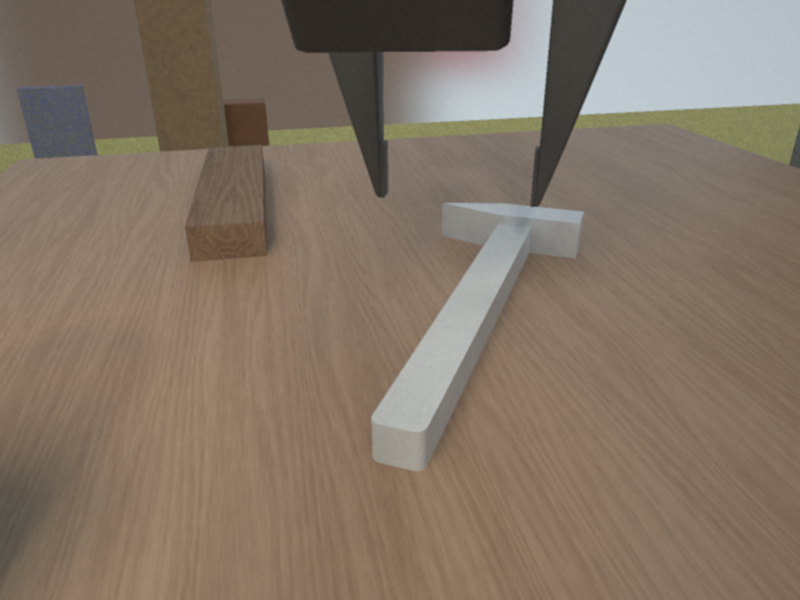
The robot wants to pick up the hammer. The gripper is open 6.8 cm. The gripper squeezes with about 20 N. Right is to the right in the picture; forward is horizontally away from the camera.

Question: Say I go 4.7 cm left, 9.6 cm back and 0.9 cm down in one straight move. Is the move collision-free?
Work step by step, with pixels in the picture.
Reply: Path of the gripper's tip: (456, 199) to (340, 310)
Height above the table: 4.6 cm to 3.8 cm
Nothing is in the way.
Answer: Yes.
